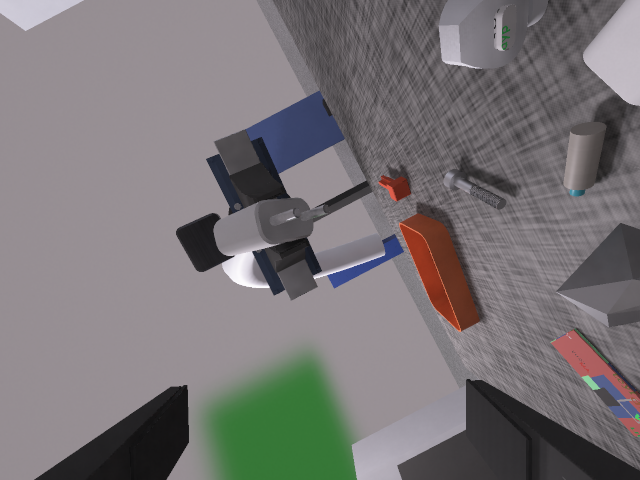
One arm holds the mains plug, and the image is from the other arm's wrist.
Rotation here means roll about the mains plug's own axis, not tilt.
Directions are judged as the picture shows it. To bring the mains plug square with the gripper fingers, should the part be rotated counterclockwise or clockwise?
Counterclockwise
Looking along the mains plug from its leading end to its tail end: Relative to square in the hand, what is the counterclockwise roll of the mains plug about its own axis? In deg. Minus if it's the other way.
-15
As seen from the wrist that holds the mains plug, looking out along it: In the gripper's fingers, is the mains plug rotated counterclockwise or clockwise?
Counterclockwise
